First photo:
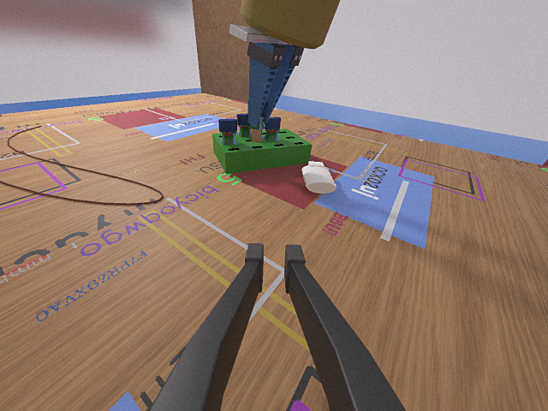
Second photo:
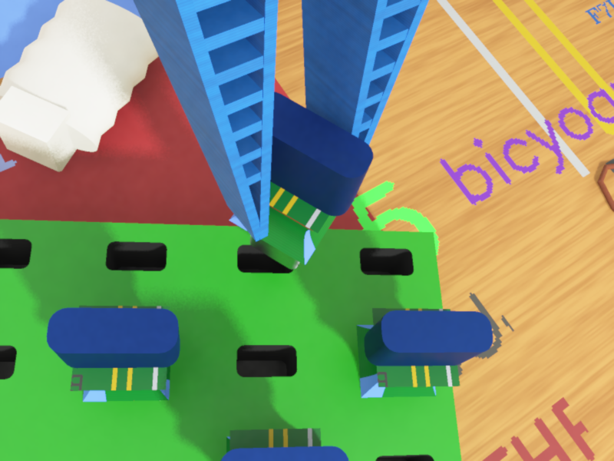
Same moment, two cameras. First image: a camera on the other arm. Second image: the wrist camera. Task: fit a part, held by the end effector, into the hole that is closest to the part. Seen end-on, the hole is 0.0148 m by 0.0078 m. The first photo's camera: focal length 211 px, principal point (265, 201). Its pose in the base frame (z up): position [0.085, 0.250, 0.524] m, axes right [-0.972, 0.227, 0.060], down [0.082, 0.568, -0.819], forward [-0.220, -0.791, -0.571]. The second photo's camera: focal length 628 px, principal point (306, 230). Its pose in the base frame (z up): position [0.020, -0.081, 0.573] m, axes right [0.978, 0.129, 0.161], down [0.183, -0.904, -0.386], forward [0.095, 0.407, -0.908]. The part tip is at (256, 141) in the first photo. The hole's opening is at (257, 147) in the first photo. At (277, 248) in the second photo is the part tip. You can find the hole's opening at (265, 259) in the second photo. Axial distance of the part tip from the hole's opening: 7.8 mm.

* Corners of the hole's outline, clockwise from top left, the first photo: (251, 146), (261, 145), (263, 147), (253, 148)
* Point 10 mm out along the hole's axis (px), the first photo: (257, 139)
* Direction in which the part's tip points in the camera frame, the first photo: [-0.08, 0.79, 0.61]
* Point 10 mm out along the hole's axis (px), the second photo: (269, 245)
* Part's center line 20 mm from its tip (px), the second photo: (288, 210)
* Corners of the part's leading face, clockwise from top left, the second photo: (261, 225), (305, 251), (293, 270), (248, 244)
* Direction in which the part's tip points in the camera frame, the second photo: [-0.16, 0.44, 0.88]
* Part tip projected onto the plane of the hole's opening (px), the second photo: (273, 258)
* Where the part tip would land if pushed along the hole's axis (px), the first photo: (255, 147)

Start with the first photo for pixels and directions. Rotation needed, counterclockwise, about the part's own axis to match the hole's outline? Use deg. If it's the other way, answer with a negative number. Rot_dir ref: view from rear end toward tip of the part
+32

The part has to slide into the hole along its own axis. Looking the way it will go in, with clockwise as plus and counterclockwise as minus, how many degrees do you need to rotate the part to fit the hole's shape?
-32°

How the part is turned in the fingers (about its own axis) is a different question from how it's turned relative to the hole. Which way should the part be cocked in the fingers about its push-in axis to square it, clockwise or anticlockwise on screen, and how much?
clockwise, 27°

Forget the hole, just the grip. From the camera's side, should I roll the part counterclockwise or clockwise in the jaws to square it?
clockwise

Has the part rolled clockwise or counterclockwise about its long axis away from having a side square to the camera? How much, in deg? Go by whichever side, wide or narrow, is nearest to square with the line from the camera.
Can't tell exactly from this view: somewhere between 22° clockwise and 24° counterclockwise. I'd look again from closer, or from another side.

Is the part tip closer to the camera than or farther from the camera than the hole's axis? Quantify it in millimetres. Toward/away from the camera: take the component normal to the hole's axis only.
0.9 mm closer

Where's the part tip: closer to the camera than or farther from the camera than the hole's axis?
Closer

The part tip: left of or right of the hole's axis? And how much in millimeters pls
2.0 mm left

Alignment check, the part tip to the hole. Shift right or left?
Right

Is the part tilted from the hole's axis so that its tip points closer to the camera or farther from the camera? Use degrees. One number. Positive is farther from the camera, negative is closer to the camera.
+3

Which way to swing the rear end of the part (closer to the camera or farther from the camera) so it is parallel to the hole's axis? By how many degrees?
3° farther
